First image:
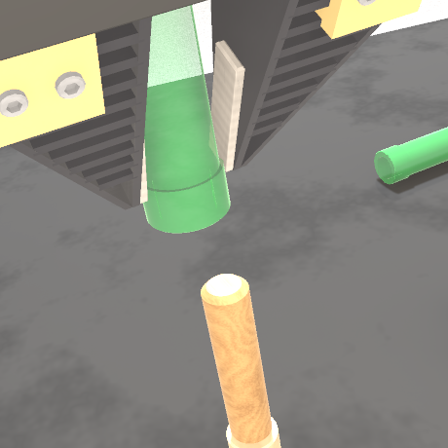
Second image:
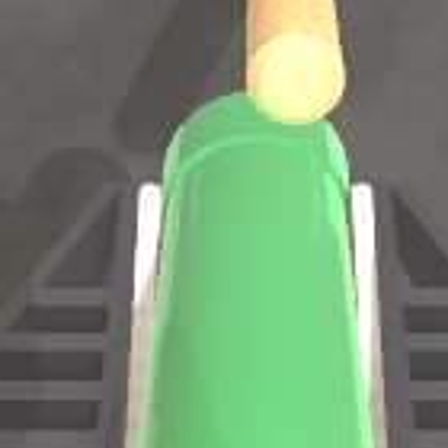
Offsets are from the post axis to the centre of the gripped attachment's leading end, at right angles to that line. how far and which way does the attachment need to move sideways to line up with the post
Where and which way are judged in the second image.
4.9 mm right
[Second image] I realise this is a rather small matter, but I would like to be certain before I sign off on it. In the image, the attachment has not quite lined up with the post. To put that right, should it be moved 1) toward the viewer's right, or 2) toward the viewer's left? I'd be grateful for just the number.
1
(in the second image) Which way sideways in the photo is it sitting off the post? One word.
left
